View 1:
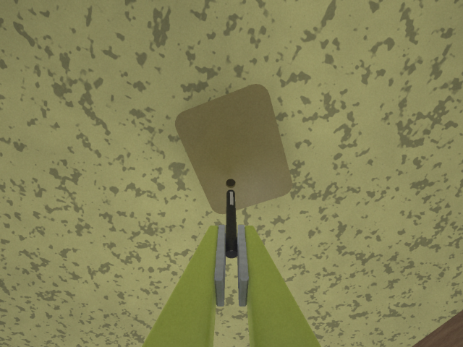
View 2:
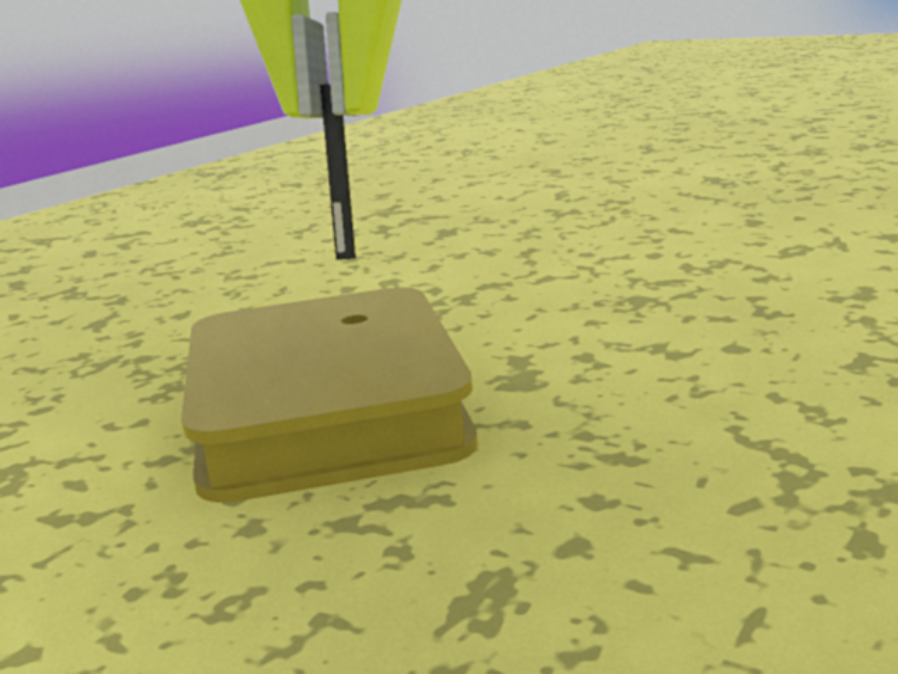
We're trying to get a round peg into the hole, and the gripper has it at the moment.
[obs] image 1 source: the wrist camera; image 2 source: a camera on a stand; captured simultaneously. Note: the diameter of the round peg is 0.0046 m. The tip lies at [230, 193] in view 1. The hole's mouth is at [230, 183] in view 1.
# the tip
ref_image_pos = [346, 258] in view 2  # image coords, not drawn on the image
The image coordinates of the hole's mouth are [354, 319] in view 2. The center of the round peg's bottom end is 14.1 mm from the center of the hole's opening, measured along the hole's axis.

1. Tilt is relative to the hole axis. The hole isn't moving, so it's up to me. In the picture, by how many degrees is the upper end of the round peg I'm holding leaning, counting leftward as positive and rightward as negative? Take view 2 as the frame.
-2.3°

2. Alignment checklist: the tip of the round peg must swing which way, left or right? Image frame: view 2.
right

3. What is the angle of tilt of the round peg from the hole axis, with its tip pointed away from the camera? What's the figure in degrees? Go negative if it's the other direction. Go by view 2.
-10.5

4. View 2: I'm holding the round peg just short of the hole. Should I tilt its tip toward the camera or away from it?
Away from the camera.
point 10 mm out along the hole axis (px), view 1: [230, 190]
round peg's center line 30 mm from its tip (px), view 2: [333, 118]
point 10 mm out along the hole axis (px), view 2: [348, 276]
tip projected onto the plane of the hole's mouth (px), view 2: [353, 319]
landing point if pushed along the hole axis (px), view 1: [230, 183]

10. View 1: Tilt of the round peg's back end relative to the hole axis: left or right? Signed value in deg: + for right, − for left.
0.7
